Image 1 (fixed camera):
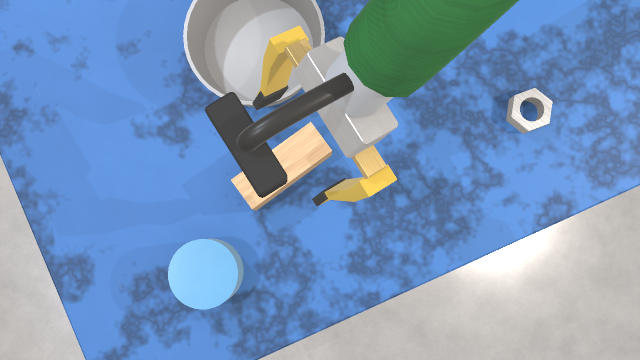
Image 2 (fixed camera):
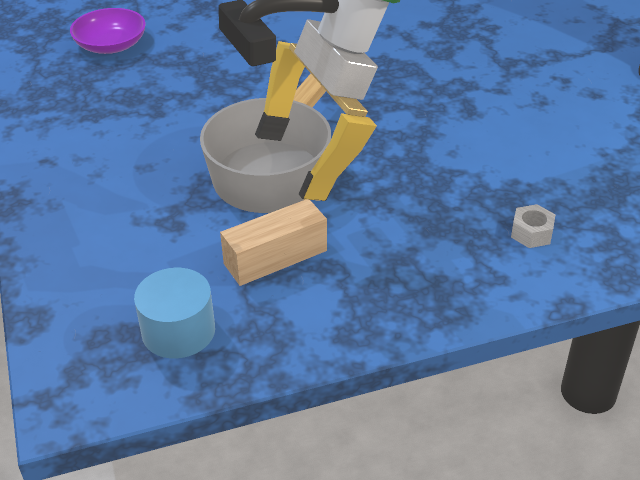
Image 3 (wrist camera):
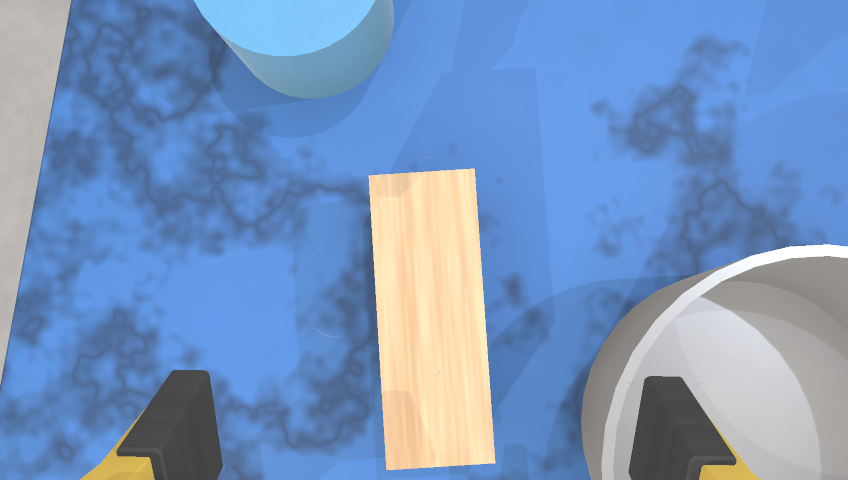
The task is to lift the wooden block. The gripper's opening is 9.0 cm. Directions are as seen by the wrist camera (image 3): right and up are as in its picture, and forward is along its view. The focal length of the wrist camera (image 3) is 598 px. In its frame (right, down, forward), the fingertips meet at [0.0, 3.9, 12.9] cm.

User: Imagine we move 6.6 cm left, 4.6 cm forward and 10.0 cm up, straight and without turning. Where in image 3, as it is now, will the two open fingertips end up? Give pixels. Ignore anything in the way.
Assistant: [44, 31] and [351, 34]

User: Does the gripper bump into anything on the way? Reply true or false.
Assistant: false
